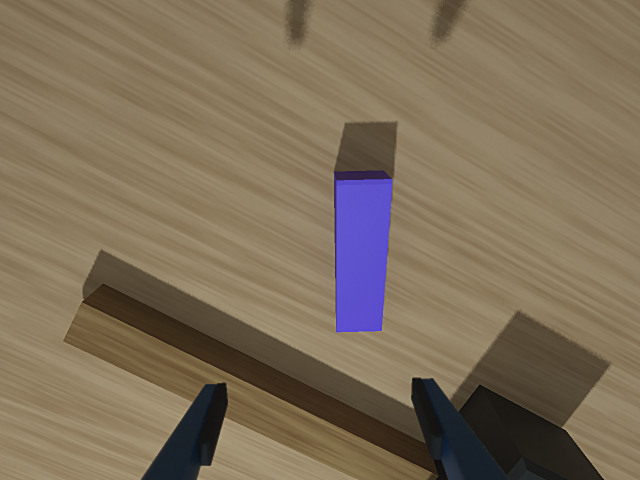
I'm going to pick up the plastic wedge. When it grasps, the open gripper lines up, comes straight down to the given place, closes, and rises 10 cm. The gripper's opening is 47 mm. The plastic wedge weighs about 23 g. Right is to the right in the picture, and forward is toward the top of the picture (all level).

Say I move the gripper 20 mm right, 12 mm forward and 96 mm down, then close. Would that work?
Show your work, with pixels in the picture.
Open fingertips: [308, 240] and [413, 238]
Their height above the table: 12 mm
Way in: clear.
The fingers overlap it by 6 mm from their tips.
Width at the pads: 22 mm
Once gripped, the pads press on it head-on.
Weight: about 23 g
Center of mass: [360, 238], 1 mm horizontally from the middle of where it's gripped
The pads can hold that.
Answer: Yes.
